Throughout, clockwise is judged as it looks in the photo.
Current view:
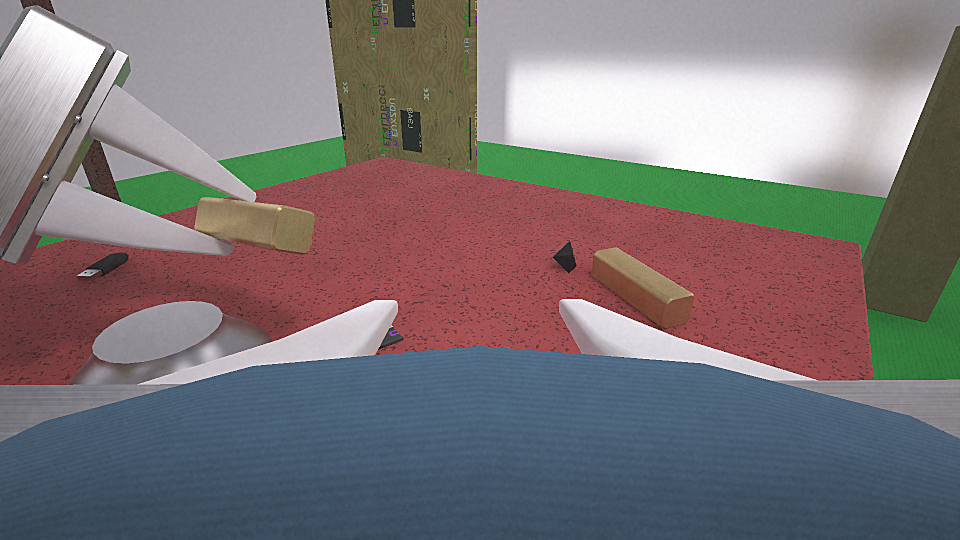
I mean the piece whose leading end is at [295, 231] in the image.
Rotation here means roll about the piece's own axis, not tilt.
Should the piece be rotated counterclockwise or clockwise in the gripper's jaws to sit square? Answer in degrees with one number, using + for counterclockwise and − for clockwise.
-14
